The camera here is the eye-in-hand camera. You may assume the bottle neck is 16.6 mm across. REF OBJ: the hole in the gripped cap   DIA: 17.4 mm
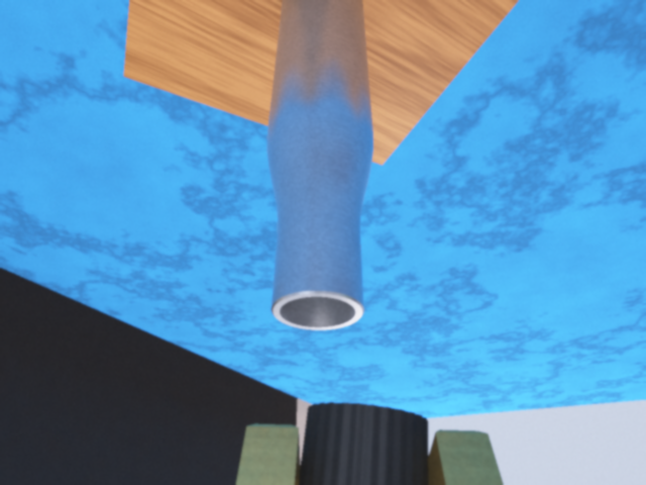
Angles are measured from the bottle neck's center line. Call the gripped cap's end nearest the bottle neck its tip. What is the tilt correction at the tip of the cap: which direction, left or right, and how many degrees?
Left, 6°
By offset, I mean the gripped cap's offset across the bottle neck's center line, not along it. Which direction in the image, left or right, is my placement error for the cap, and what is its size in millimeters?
Right, 8 mm
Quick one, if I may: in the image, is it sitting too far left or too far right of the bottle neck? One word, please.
right
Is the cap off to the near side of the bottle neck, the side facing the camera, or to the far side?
far
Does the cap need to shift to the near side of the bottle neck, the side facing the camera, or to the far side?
near
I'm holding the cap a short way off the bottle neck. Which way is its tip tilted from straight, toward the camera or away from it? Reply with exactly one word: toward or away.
toward
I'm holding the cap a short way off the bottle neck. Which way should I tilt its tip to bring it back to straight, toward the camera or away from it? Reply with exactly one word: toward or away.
away
